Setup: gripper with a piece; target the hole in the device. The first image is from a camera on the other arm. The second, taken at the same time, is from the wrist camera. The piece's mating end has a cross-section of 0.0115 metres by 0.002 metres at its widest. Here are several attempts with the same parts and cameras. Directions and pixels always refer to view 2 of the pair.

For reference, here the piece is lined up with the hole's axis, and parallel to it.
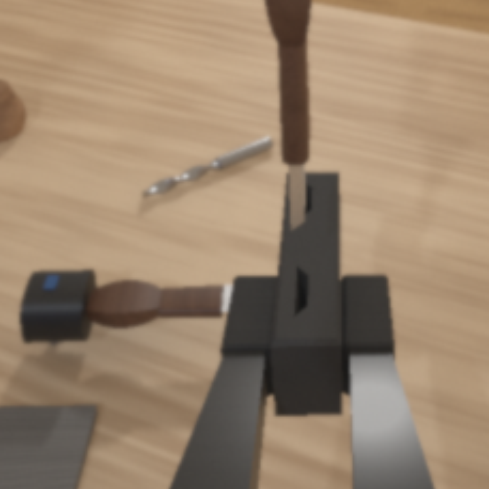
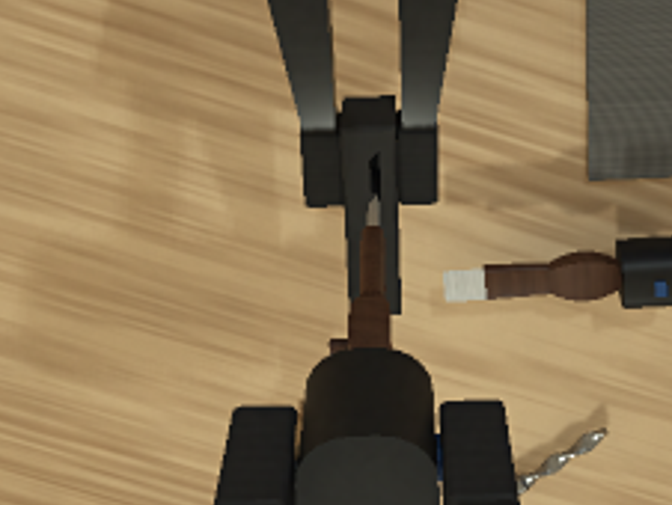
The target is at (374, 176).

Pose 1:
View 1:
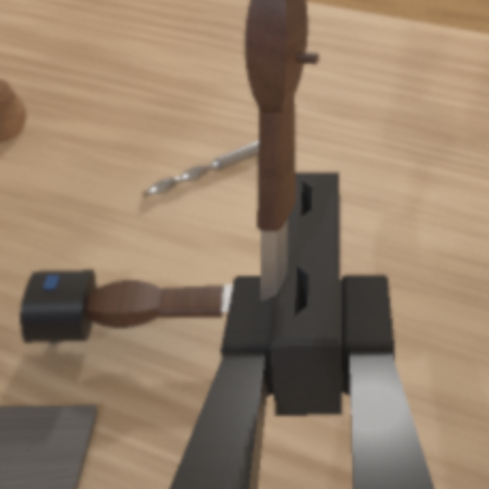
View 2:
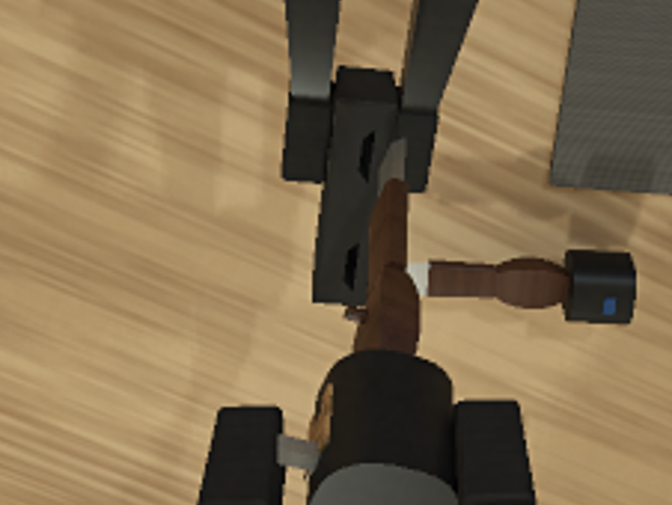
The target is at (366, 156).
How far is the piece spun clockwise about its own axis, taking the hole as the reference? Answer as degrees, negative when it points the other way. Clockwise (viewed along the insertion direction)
12

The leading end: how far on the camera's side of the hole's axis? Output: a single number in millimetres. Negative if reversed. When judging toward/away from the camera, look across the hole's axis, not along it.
1.2

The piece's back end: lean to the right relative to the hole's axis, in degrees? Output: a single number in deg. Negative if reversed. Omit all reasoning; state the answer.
-4
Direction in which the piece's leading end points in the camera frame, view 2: [0.02, -0.54, 0.84]

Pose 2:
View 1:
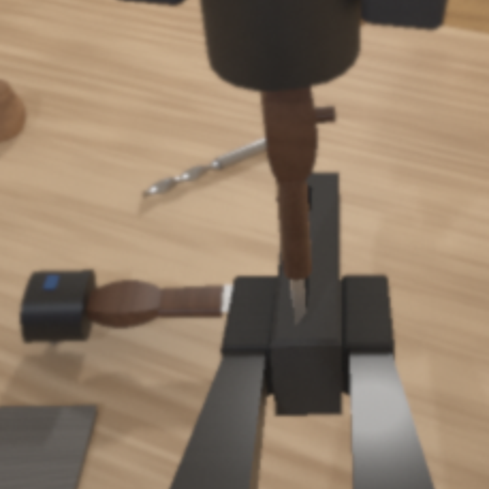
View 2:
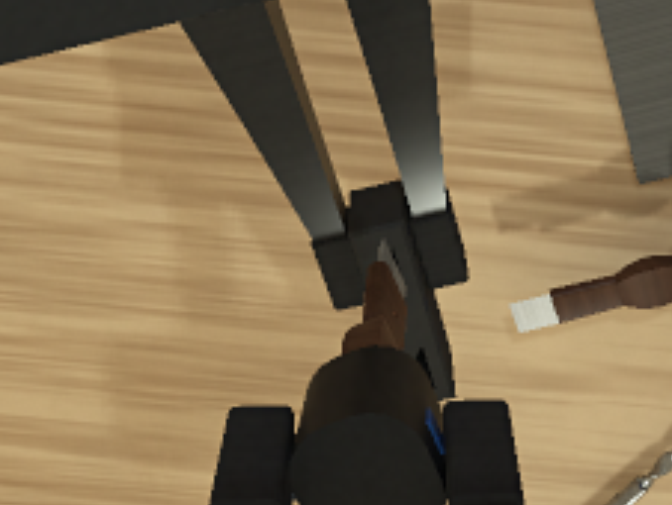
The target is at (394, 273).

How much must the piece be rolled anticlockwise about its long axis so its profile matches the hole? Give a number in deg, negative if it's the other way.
-9

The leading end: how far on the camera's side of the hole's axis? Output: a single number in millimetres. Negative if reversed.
5.7

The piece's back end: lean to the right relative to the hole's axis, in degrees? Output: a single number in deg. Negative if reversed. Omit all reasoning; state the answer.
-3
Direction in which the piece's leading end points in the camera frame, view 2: [0.04, -0.19, 0.98]

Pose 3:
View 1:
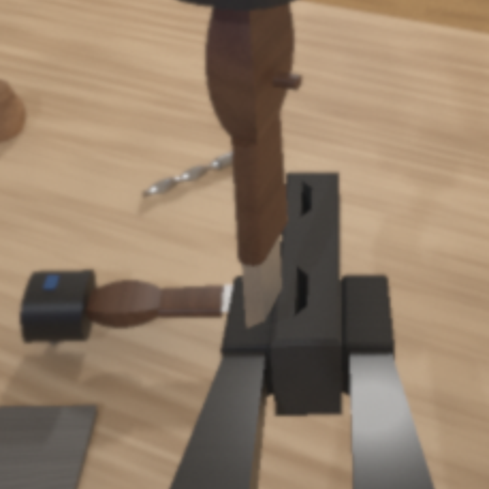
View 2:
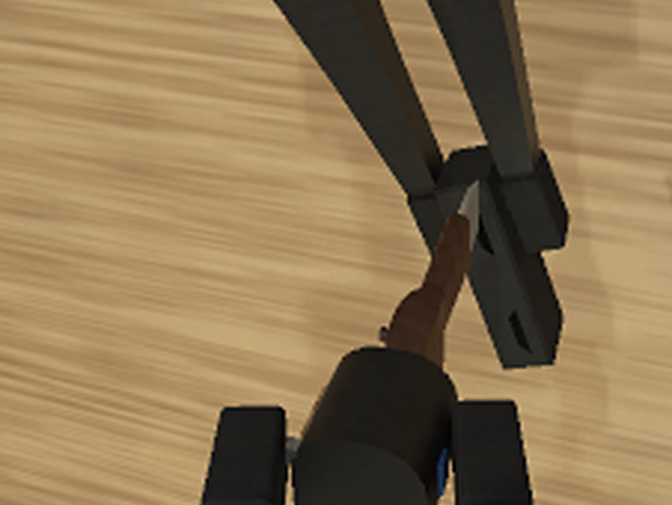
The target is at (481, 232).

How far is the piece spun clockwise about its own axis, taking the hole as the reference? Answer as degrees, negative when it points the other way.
18

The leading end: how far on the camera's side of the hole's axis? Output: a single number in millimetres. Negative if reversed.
12.9

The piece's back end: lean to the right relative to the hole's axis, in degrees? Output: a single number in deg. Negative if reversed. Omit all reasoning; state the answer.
0
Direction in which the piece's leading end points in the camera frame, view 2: [0.27, -0.39, 0.88]
